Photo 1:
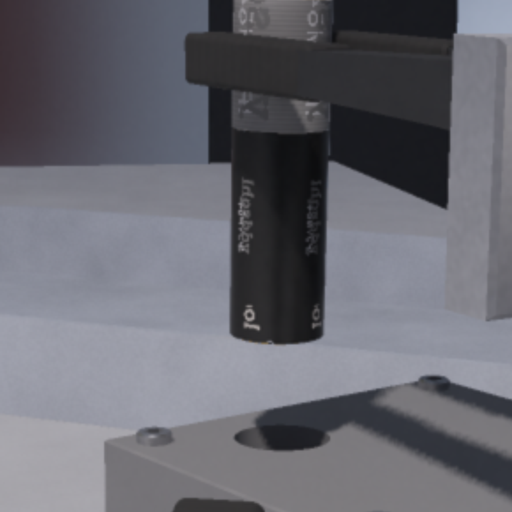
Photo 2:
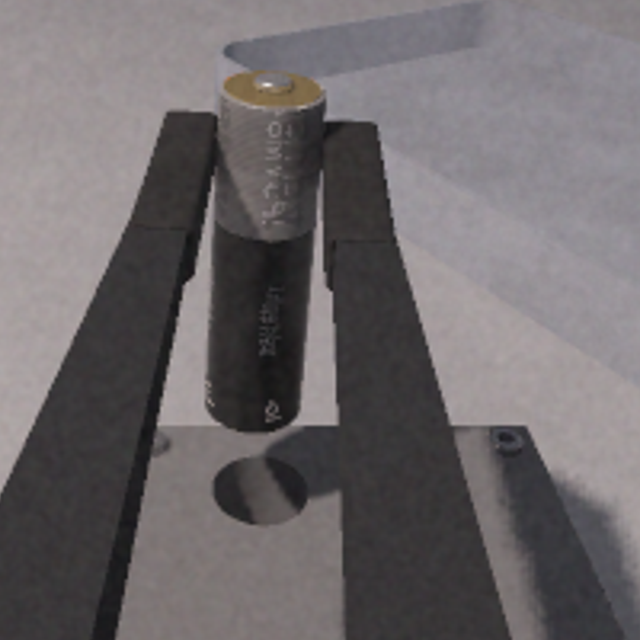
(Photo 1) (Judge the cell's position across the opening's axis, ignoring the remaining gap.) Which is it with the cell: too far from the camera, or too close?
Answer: Too close to the camera, 1.9 mm.

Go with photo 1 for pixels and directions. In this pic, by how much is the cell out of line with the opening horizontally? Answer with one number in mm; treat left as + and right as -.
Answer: +1.0 mm

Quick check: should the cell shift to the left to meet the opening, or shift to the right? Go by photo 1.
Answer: It should shift to the right.

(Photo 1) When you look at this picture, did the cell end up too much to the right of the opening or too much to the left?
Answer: left
